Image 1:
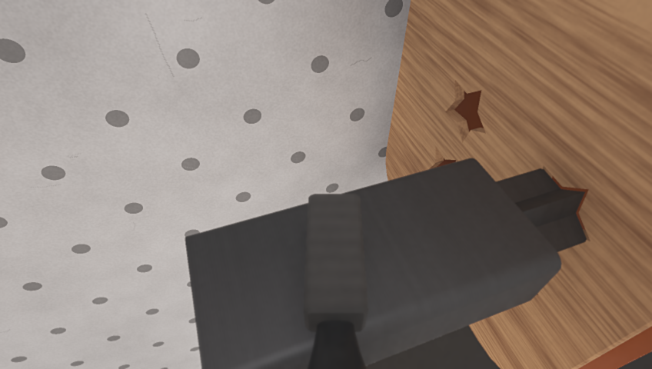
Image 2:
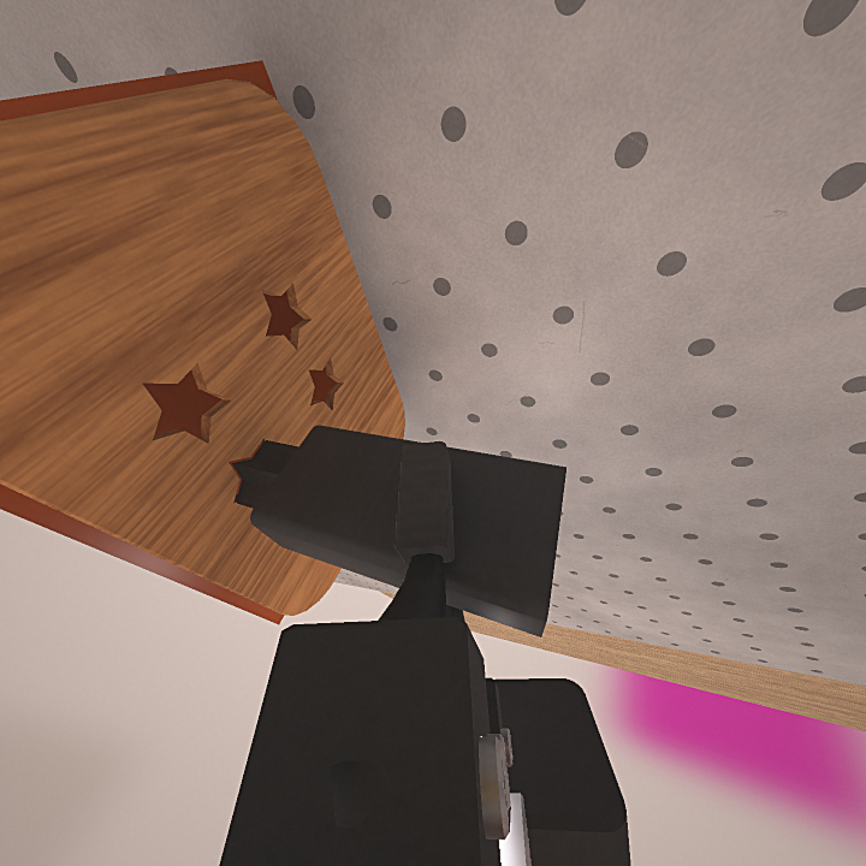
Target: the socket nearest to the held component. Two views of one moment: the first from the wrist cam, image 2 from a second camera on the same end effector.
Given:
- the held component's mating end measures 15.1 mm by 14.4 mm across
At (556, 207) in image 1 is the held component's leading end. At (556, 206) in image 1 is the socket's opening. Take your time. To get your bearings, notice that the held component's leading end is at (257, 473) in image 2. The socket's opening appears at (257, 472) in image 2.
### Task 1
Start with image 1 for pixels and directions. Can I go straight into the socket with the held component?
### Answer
Yes. It's lined up and straight, so guide it straight in.
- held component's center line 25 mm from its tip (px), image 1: (441, 245)
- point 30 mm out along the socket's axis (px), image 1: (416, 253)
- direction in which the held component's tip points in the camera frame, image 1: [0.94, -0.25, 0.23]
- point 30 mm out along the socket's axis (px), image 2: (367, 500)
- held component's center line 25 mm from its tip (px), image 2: (347, 495)
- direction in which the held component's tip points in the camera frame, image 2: [-0.93, -0.14, 0.35]
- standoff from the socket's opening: 0.0002 m
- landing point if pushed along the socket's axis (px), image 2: (257, 473)
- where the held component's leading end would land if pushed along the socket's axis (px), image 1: (557, 207)
